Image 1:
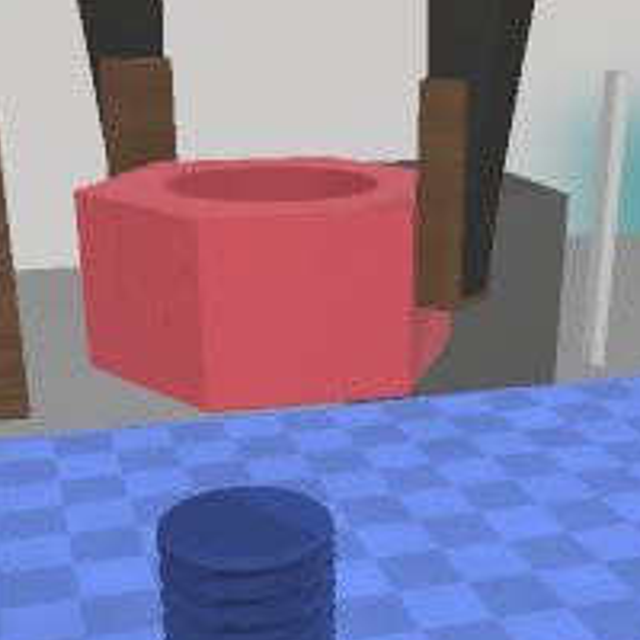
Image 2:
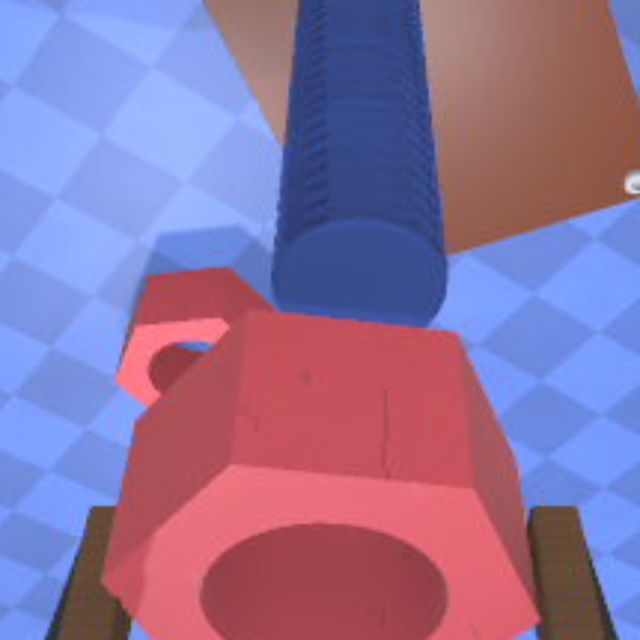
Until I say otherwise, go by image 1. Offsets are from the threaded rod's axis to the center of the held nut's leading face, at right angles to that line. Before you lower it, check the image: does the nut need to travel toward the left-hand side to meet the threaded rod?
Yes
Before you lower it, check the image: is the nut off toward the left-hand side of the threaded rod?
No
